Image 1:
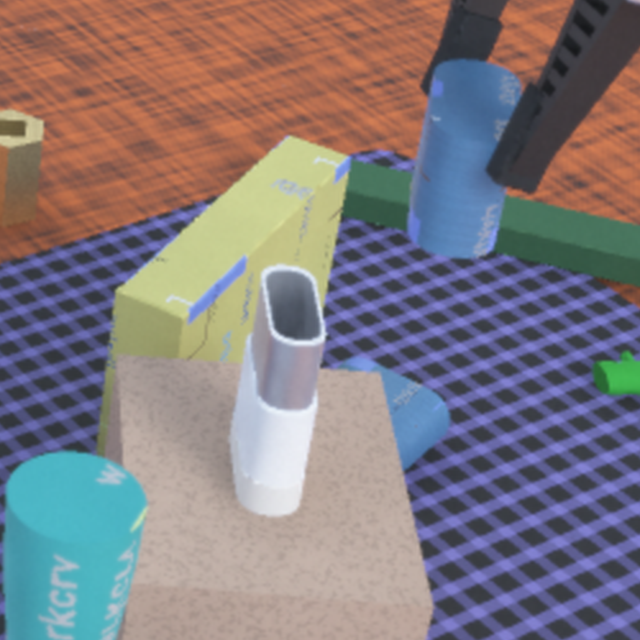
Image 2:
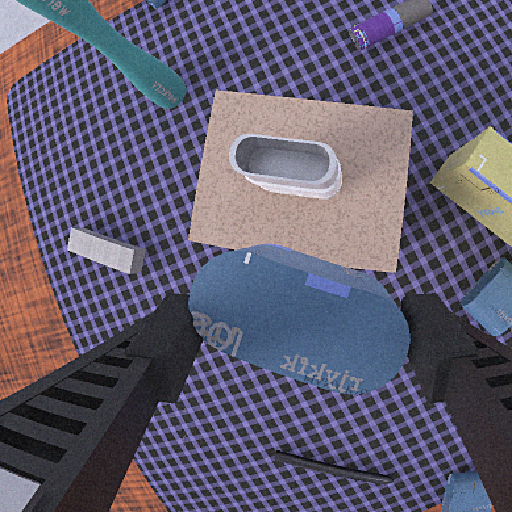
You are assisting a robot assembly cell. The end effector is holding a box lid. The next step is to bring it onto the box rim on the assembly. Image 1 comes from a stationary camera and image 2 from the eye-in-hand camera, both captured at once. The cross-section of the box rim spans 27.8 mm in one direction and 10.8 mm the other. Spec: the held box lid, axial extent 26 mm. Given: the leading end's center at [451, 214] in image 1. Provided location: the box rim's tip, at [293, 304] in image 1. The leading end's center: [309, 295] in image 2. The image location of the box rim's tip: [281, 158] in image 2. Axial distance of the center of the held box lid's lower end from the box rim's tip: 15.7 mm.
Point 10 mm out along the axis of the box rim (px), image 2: [274, 151]

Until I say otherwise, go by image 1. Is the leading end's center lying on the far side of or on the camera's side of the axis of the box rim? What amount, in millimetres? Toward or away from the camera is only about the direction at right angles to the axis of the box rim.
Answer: Far side, 20 mm

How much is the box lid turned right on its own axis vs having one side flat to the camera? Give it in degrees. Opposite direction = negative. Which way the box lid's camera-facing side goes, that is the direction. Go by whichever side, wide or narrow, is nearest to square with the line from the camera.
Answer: 5
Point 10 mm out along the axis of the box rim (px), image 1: [300, 263]

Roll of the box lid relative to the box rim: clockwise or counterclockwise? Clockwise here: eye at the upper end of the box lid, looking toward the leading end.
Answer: Clockwise

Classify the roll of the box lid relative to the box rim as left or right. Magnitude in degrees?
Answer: Left, 11°
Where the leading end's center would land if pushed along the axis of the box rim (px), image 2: [315, 285]

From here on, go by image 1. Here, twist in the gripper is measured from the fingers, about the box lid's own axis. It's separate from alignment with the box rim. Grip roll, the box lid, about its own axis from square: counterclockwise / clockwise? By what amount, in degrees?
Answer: Clockwise, 19°
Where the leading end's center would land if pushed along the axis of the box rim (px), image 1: [437, 278]
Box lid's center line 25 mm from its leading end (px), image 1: [475, 105]

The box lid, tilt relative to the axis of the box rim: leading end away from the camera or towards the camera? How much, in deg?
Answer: Towards, 1°
